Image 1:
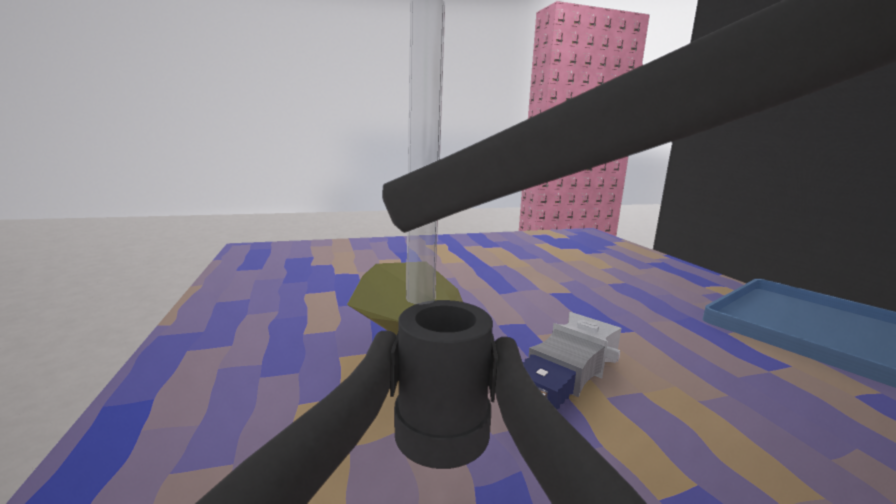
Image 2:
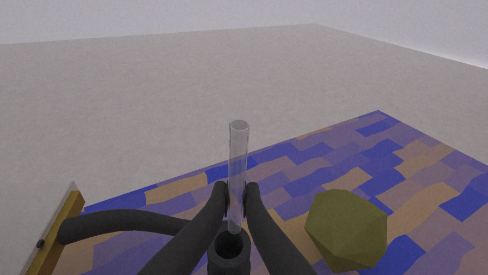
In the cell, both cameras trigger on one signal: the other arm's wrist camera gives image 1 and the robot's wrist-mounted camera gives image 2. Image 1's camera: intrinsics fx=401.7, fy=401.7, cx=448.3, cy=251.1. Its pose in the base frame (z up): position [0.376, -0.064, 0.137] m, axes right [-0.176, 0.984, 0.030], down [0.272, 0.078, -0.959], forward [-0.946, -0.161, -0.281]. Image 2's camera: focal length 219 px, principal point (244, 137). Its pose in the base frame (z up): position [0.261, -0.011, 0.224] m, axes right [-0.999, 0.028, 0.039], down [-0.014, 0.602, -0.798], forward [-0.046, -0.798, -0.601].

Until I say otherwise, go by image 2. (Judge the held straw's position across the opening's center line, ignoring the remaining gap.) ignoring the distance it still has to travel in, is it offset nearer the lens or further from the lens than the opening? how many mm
further from the lens, 8.8 mm

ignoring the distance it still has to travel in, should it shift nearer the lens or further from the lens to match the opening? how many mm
nearer the lens, 8.8 mm

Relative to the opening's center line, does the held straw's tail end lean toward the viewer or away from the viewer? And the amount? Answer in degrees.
0°

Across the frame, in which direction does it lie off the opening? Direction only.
right

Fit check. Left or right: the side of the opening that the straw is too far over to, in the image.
Right

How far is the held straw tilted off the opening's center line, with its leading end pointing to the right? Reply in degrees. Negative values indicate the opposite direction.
-1
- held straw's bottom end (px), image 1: (420, 298)
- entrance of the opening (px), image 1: (445, 318)
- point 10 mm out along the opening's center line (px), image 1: (446, 287)
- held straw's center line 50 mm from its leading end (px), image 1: (424, 135)
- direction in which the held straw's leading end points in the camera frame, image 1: [-0.04, 0.96, 0.27]
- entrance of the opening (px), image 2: (228, 243)
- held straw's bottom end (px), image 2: (234, 227)
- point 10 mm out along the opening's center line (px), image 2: (228, 235)
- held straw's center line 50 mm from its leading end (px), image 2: (237, 176)
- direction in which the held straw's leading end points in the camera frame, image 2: [-0.05, 0.79, 0.61]
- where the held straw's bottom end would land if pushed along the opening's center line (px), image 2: (234, 231)
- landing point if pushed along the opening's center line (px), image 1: (420, 310)
